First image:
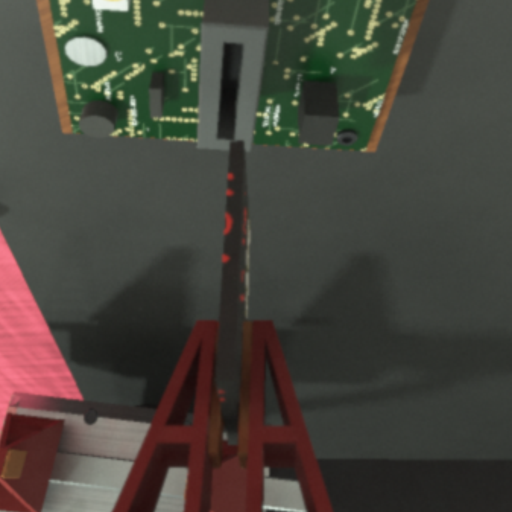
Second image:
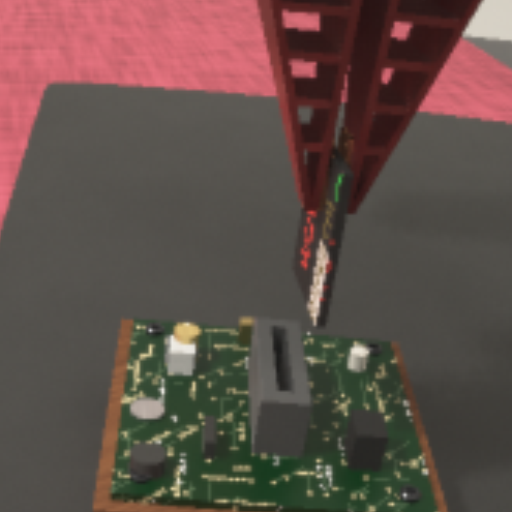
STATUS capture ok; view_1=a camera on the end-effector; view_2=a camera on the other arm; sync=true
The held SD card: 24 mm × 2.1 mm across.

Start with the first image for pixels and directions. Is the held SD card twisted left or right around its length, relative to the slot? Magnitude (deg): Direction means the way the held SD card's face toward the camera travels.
left, 6°
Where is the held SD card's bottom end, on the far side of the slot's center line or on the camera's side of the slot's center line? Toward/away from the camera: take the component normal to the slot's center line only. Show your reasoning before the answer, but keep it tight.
The first image: leading end at [240, 186], slot at [229, 95]
The second image: leading end at [308, 296], slot at [282, 357]
Let g be the gap along the axis, d the offset away from the first image's camera, and s the offset to the right in the first image
s ≈ 2.7 mm
In the first image it looks 14.1 mm out along the axis: 0.75 g + 0.66 d - 0.01 s = 14.1
In the second image it looks 13.0 mm out along the axis: 0.85 g - 0.52 d + 0.1 s = 13.0
Solving: g = 16.6 mm, d = 2.6 mm
=> far side
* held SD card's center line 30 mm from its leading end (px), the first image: [231, 398]
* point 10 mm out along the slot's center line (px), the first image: [226, 142]
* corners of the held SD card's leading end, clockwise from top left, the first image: [229, 139], [244, 139], [250, 226], [237, 226]
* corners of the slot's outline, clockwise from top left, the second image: [271, 326], [286, 327], [294, 392], [277, 390]
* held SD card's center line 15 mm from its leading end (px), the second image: [319, 230]
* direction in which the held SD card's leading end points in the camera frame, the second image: [-0.09, 0.85, 0.52]
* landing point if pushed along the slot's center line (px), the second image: [295, 364]
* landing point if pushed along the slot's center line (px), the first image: [244, 105]
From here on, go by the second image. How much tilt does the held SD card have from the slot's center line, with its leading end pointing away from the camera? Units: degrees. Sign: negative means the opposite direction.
0
